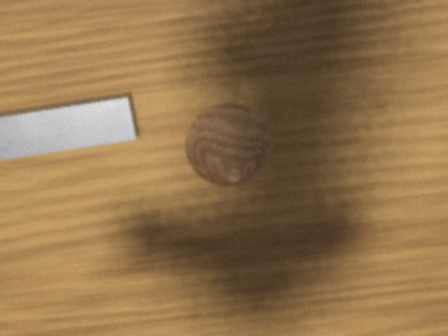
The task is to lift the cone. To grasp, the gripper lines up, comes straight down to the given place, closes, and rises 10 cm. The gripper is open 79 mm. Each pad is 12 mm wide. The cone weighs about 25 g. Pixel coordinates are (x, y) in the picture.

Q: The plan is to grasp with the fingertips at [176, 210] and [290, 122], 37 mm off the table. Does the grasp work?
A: Yes.
